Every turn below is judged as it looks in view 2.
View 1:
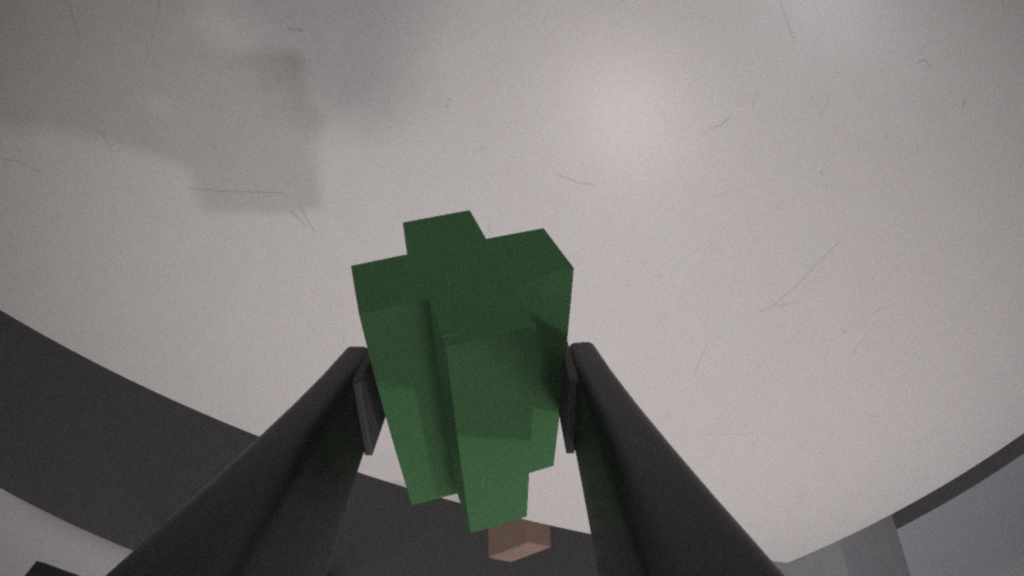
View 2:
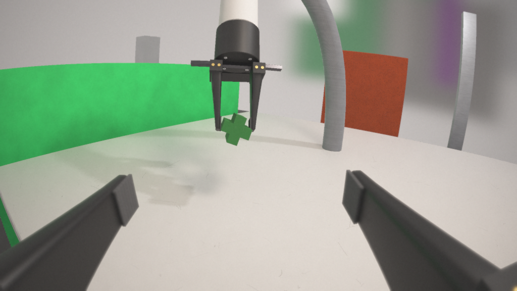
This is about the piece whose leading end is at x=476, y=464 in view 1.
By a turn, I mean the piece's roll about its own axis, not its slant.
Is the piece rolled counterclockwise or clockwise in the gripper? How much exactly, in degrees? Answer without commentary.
clockwise, 18 degrees
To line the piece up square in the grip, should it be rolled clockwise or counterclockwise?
counterclockwise
